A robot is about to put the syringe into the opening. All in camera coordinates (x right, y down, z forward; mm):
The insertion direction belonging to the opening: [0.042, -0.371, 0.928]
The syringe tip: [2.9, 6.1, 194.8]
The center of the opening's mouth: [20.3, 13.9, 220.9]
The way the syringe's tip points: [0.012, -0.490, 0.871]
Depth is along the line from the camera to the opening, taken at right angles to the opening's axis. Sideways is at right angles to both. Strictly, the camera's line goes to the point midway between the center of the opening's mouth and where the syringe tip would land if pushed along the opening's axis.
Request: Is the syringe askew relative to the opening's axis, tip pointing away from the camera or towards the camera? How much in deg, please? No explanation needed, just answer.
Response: Towards, 7.6°
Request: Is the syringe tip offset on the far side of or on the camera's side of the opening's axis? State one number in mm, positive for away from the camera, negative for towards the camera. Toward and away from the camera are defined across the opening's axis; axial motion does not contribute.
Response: -17.6
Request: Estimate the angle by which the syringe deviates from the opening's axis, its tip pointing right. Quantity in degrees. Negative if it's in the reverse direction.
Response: -1.4
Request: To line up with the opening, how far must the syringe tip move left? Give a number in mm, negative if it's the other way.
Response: -15.7
